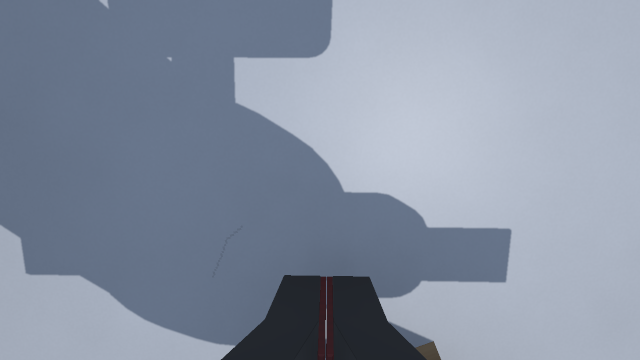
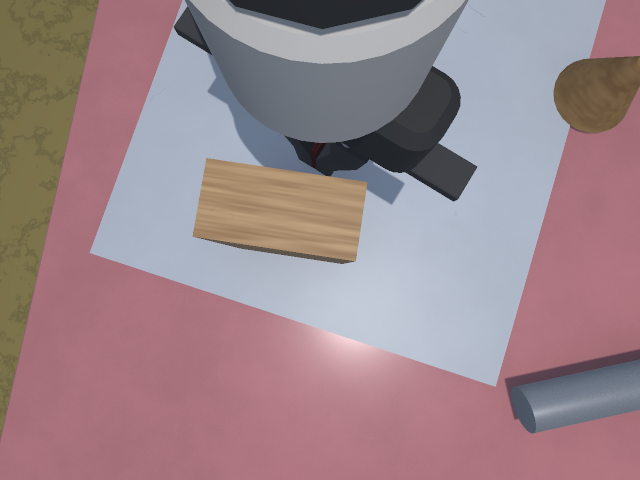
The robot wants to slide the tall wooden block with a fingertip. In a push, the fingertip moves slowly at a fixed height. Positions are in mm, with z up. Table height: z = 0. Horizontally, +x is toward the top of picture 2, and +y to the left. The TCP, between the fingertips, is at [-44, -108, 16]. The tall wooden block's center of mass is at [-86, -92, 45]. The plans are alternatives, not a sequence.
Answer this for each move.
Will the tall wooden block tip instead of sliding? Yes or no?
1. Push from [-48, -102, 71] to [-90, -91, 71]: Yes
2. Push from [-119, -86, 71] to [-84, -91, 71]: Yes
